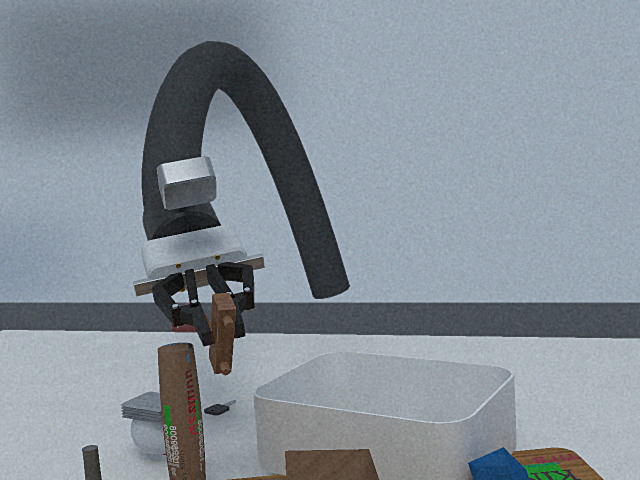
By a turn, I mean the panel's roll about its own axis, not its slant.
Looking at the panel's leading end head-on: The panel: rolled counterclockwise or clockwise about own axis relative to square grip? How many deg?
Clockwise, 10 degrees
